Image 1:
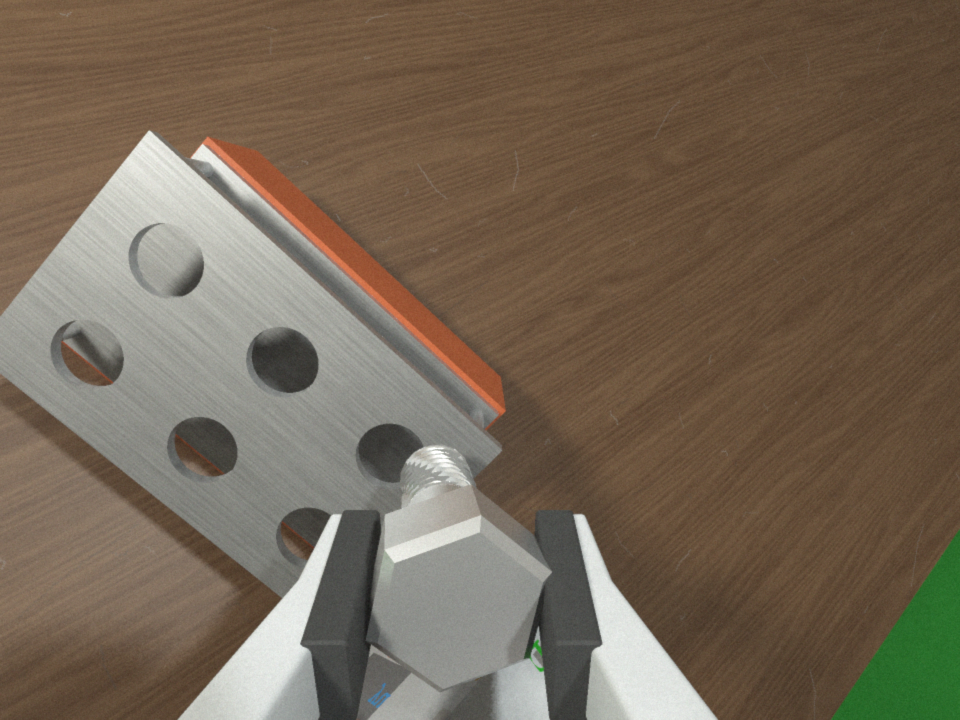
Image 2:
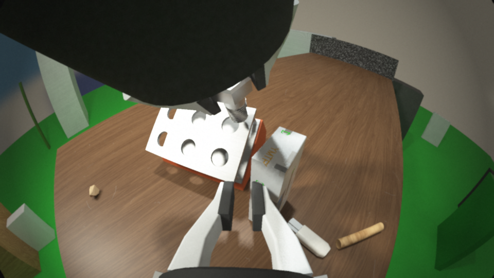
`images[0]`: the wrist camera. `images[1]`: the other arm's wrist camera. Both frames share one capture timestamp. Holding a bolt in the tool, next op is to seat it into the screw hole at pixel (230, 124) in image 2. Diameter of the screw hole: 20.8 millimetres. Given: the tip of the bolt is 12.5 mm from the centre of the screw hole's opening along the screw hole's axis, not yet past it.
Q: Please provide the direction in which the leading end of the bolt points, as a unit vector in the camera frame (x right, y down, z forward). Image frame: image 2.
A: [0.09, 0.34, 0.94]

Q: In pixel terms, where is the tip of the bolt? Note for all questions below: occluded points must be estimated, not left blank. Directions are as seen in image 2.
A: [238, 114]

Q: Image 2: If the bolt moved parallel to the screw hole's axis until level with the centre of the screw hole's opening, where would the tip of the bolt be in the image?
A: [241, 119]

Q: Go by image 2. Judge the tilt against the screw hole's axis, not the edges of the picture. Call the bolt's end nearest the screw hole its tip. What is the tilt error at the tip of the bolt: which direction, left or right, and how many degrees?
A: Left, 6°

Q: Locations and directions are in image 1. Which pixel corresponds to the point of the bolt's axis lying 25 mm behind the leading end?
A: [443, 516]

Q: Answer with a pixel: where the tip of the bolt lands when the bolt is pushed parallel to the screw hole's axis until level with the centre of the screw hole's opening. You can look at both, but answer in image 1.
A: [438, 460]

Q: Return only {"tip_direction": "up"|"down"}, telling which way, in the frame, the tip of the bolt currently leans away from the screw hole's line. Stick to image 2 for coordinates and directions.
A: {"tip_direction": "down"}

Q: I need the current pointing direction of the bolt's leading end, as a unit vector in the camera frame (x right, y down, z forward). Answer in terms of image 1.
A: [-0.14, -0.19, 0.97]

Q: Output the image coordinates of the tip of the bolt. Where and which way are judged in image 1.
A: [435, 477]

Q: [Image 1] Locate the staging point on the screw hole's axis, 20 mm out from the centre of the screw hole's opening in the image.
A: [380, 485]

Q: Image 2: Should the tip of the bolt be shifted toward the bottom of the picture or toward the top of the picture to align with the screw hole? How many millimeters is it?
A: 5 mm down

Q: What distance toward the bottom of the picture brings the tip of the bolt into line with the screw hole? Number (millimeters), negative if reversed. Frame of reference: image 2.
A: 5

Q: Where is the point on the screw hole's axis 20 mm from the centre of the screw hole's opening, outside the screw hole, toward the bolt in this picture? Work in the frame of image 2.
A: [224, 118]

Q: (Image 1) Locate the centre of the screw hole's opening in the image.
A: [390, 456]

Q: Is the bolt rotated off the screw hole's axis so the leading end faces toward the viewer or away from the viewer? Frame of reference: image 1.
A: Away

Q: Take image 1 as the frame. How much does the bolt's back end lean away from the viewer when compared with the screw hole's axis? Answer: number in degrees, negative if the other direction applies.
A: -3
